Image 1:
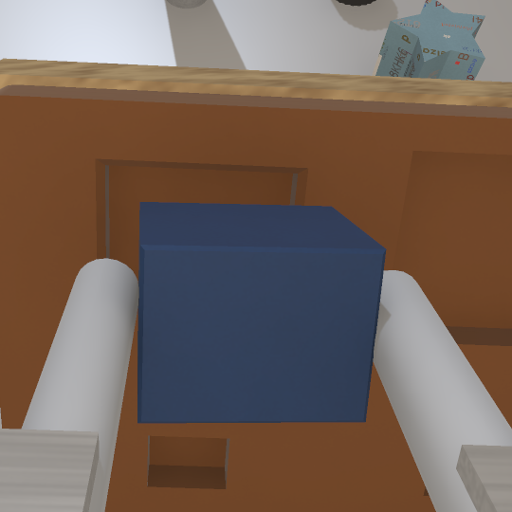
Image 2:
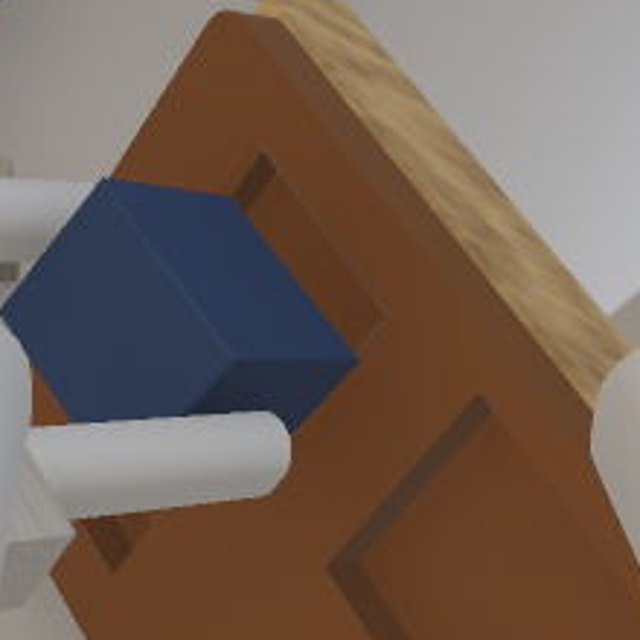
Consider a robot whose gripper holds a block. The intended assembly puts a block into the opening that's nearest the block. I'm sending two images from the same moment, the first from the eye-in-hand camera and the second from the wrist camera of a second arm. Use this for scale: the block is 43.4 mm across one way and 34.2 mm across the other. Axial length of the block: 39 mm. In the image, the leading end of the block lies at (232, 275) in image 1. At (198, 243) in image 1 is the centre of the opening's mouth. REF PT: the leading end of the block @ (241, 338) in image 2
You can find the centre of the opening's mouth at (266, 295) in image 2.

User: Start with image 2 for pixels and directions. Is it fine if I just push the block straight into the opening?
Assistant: No. Tilt the block's rear end 2.4 degrees toward the bottom of the picture and 8.7 degrees to the far side, pivoting on its leading end. Shift the block 8 mm toward the top of the picture and 3 mm to the far side. Then slide it straight in.
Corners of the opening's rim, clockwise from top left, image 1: (104, 167), (299, 176), (284, 312), (105, 305)
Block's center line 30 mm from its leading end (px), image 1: (251, 321)
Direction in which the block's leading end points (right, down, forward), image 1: [-0.08, -0.29, 0.95]
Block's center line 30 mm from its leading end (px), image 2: (141, 334)
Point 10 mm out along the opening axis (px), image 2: (230, 295)
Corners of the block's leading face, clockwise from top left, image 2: (232, 202), (357, 361), (249, 476), (136, 318)
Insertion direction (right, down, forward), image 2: [0.72, -0.02, 0.69]
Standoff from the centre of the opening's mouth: 10 mm
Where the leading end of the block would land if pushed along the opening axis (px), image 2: (277, 337)
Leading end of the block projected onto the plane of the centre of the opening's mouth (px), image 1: (230, 258)

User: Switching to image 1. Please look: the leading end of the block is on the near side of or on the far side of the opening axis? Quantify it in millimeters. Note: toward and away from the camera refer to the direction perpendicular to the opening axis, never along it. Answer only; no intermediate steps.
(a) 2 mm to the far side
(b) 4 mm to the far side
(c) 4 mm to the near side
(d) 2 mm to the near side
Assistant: b

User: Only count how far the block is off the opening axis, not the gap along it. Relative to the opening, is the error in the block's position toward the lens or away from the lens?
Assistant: Away from the lens

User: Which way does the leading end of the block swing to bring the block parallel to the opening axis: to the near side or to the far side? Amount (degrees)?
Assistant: Near side, 7.5 degrees

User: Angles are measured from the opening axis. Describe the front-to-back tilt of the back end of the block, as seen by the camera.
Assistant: Leaning toward the camera
